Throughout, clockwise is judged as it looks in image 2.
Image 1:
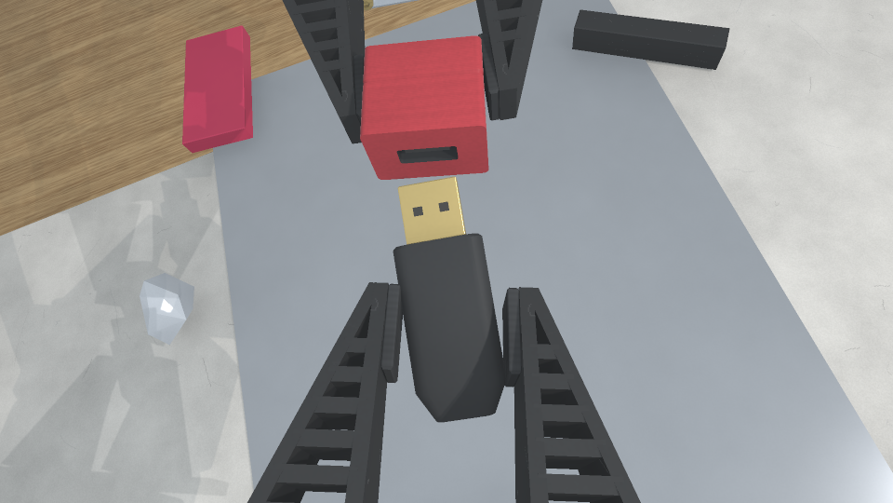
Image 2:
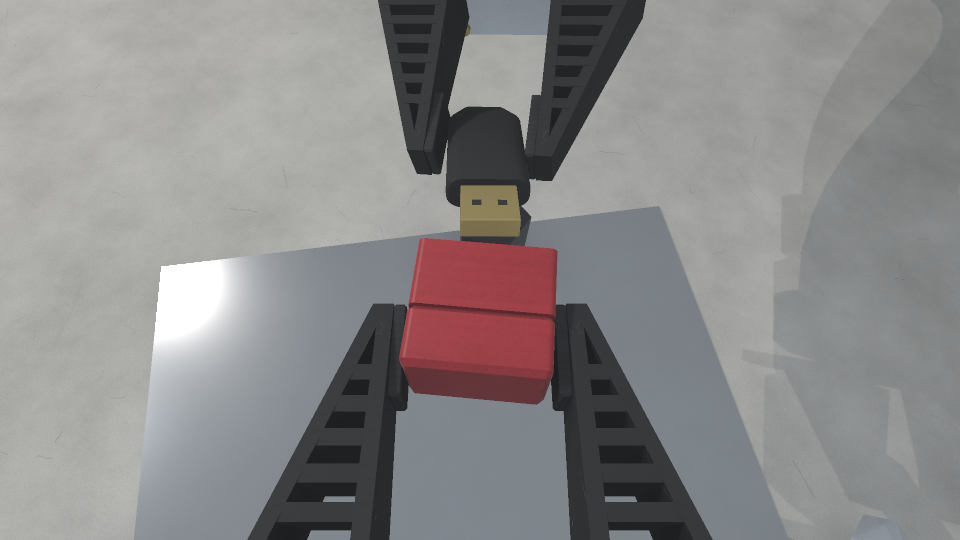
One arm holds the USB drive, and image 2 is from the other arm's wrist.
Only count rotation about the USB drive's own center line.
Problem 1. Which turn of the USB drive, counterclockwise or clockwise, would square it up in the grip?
Counterclockwise
